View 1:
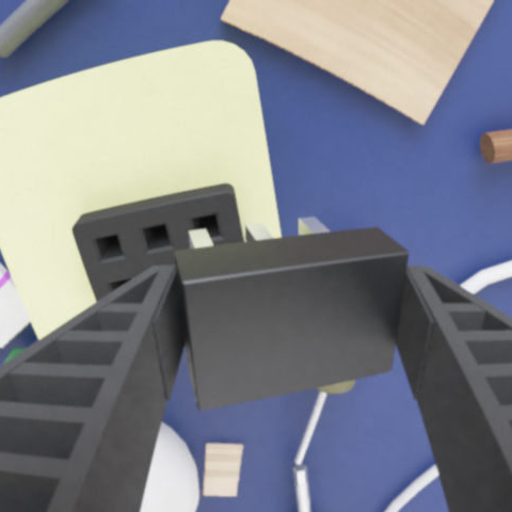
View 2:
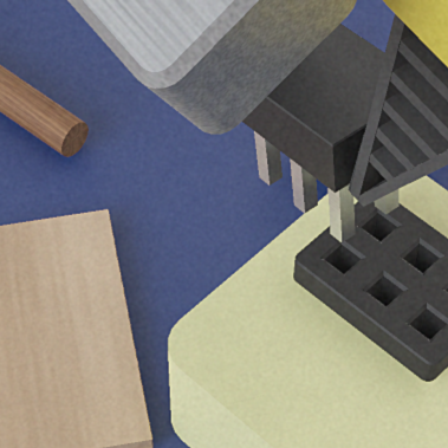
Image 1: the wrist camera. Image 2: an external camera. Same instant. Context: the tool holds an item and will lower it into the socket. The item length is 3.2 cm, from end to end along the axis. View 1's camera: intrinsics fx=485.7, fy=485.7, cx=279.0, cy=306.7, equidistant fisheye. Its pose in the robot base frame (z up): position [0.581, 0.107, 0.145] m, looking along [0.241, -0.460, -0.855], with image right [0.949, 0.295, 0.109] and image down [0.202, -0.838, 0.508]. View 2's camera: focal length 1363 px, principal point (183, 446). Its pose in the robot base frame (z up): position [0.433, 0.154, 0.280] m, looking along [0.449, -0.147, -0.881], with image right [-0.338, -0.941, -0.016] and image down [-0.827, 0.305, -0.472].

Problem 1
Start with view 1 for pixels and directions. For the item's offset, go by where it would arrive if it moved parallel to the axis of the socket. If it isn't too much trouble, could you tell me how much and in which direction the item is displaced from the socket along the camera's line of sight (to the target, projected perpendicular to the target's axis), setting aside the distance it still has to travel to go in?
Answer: 7 mm toward the camera
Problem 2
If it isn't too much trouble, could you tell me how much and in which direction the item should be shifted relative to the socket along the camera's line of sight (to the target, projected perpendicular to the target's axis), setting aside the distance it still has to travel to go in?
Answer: 7 mm away from the camera
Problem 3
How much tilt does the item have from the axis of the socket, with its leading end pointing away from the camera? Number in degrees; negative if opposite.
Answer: 1
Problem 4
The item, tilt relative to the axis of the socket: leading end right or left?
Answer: Left
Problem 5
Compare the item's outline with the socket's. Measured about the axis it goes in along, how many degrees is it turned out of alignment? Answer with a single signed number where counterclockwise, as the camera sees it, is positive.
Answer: -8 degrees
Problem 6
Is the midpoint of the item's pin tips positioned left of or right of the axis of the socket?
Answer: Right
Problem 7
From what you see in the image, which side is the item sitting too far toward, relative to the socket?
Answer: The right
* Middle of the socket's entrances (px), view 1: (162, 260)
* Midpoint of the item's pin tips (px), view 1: (254, 256)
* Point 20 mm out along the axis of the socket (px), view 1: (152, 302)
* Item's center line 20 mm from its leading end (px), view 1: (281, 300)
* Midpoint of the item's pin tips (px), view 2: (327, 191)
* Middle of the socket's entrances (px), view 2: (403, 272)
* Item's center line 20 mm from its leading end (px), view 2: (323, 117)
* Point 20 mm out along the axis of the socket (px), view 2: (416, 214)
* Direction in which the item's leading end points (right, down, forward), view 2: [0.13, 0.60, 0.79]
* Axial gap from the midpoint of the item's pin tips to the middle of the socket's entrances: 9 mm
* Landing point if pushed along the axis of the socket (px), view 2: (324, 218)
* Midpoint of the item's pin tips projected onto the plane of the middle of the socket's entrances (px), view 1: (251, 240)
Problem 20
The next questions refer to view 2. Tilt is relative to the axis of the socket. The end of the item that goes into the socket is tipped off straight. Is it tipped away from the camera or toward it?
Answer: toward
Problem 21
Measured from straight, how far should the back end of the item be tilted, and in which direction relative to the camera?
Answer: 7°, toward the camera
